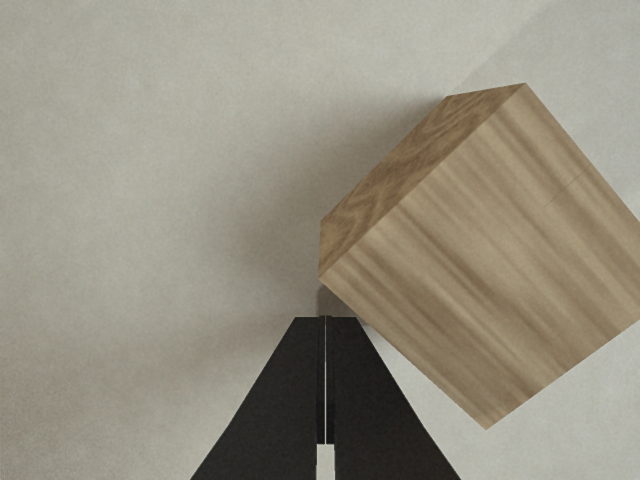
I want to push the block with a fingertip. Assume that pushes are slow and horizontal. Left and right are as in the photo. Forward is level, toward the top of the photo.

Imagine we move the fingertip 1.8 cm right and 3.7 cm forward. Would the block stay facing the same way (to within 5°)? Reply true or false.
false

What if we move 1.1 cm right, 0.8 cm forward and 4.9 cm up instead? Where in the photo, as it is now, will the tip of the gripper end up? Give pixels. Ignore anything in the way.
[383, 433]

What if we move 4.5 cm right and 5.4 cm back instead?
[453, 469]

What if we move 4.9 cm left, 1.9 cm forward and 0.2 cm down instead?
[163, 269]
